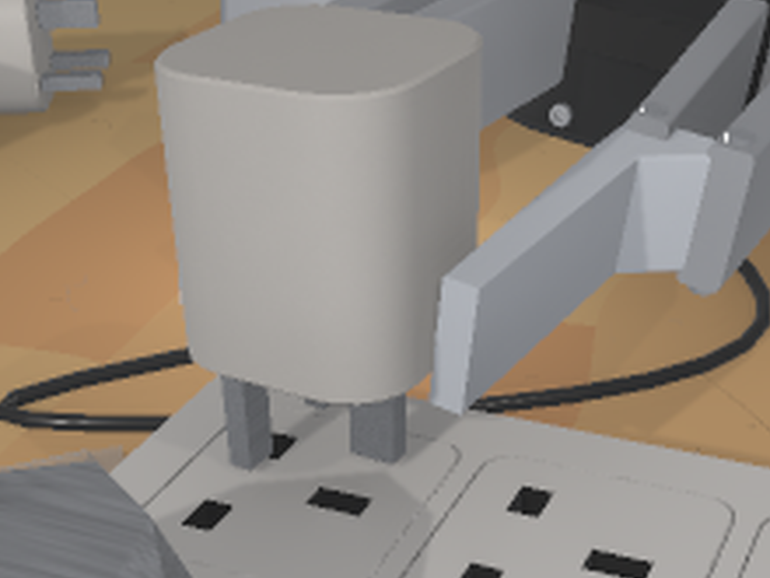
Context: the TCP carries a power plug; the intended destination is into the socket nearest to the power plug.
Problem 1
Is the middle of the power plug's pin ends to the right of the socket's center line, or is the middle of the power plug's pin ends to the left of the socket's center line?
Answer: right

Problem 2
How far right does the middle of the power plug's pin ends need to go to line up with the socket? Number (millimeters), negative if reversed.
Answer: -7.2

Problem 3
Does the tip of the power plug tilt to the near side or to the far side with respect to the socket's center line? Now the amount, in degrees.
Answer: 0 degrees

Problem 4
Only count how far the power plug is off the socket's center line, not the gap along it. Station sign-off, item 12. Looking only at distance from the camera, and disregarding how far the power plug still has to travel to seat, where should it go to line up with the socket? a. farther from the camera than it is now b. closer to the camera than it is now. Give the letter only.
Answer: b

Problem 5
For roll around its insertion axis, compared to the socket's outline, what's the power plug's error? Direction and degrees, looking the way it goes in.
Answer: Clockwise 6°

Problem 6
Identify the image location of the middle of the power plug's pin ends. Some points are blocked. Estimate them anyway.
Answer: [338, 443]

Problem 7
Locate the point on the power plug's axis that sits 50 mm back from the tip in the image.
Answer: [324, 132]

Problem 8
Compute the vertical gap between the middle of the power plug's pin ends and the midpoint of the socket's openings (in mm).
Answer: 1.1 mm

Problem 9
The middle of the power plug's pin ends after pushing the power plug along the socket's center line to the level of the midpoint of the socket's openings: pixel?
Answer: [339, 449]

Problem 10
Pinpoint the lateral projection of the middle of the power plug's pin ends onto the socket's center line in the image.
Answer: [295, 485]
